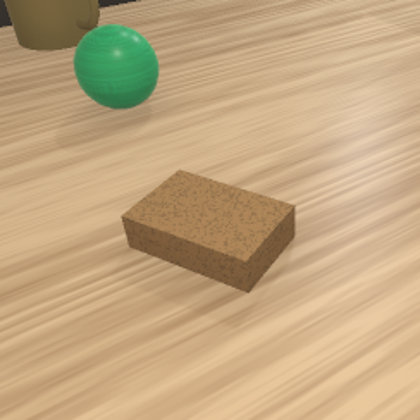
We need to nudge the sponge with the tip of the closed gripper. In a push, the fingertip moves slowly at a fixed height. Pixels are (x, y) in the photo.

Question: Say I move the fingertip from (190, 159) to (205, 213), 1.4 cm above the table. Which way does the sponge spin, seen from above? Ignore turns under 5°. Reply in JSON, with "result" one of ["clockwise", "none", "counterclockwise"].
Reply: {"result": "counterclockwise"}
